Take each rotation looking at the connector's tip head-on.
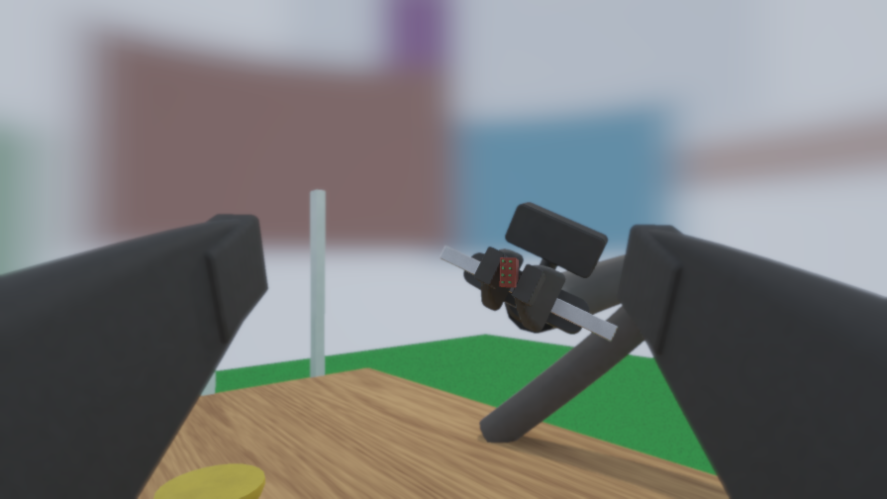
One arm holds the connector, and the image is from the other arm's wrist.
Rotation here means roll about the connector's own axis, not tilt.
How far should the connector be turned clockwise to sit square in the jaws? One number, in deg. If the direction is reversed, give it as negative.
23.3
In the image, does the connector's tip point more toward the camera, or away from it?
toward
